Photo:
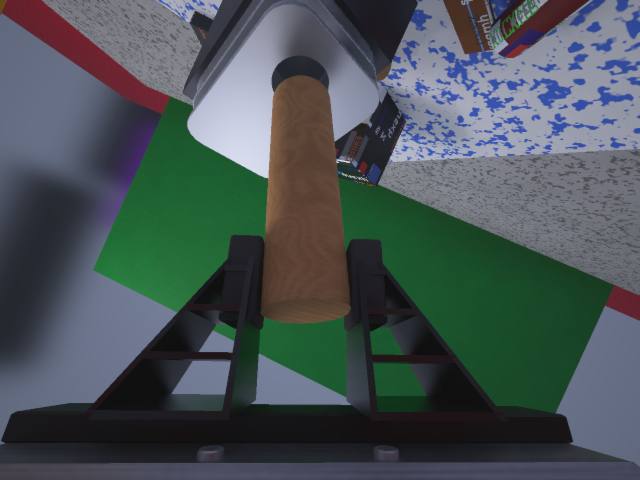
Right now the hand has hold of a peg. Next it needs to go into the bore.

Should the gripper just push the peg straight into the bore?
No. Tilt the peg's back end 3.0 deg further from the camera, pivoting on its tip. Shift the peg 1 mm to the left and 1 mm nearer to the camera. Then guide it straight in.

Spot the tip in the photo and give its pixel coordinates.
(301, 103)

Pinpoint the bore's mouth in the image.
(300, 84)

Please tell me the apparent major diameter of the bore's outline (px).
58 px

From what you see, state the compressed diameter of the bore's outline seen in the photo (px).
53 px

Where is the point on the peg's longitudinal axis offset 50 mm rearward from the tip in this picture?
(303, 192)

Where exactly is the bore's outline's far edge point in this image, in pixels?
(300, 109)

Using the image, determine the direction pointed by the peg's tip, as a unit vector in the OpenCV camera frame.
[-0.05, -0.87, 0.49]

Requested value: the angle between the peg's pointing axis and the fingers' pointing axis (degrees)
6.7 deg

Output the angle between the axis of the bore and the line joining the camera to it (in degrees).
35.0 deg

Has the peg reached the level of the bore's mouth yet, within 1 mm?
no

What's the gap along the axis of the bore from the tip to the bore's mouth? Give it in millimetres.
12 mm

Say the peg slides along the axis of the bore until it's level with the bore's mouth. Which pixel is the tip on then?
(302, 86)
